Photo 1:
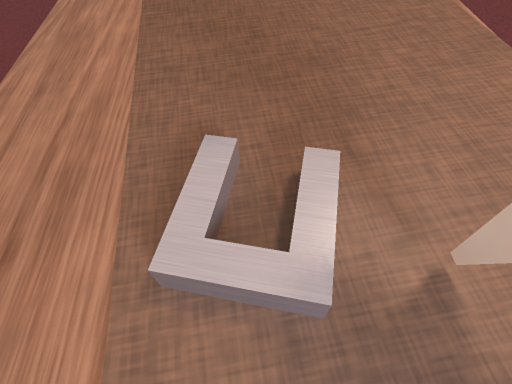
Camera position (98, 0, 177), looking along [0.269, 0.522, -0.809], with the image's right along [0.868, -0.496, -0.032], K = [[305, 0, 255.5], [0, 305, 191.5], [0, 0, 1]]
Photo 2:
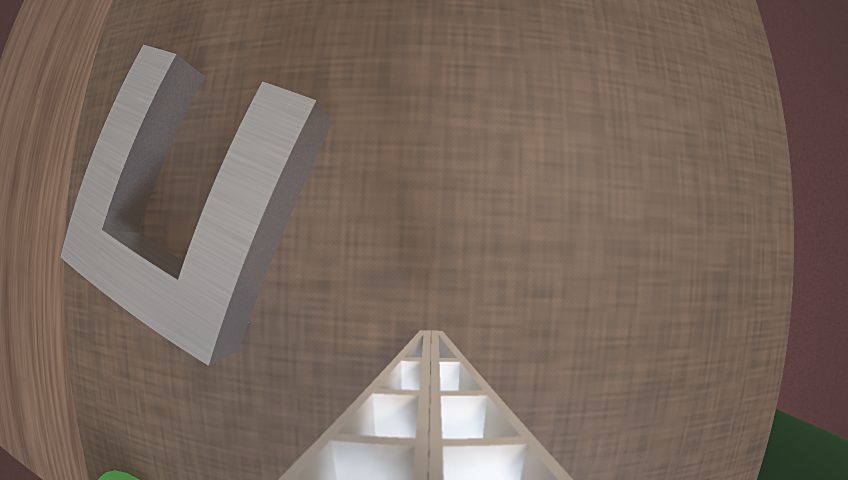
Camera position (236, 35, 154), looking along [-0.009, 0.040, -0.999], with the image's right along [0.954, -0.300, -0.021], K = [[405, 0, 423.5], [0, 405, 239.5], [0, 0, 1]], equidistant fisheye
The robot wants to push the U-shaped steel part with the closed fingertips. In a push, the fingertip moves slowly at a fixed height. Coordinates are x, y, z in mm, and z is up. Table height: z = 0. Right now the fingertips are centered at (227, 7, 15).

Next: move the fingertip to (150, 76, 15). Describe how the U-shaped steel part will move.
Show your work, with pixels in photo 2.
The push goes from (430, 340) to (192, 219).
In photo 2, it goes mostly left.
The center of mass is at (170, 208).
The push's line passes through the center of mass.
Pushing left, through the center of mass, slides it with almost no turn.
Answer: It slides along with almost no turn.

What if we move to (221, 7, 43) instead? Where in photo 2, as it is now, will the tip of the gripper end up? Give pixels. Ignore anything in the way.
(411, 367)

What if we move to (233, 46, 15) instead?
(415, 229)

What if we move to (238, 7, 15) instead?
(459, 331)

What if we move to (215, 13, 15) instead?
(392, 334)

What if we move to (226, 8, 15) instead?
(427, 338)
